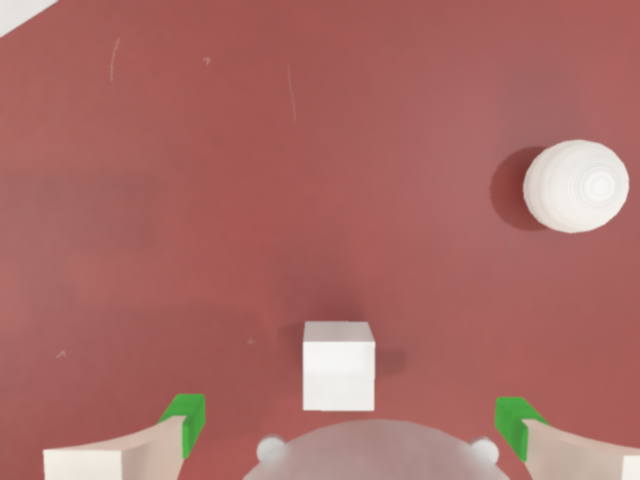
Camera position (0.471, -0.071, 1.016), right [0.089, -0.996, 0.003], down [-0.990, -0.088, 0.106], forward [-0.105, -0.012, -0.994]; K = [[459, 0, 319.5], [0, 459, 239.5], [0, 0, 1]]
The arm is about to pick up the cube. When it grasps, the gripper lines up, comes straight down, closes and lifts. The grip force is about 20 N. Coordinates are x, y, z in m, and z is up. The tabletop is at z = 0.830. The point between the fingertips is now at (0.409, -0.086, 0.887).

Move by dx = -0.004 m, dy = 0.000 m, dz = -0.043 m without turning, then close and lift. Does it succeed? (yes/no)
yes

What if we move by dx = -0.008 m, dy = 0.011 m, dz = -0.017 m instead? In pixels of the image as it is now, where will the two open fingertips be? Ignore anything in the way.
(183, 406) and (439, 408)

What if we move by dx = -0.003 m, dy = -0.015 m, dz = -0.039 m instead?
(269, 370) and (493, 372)
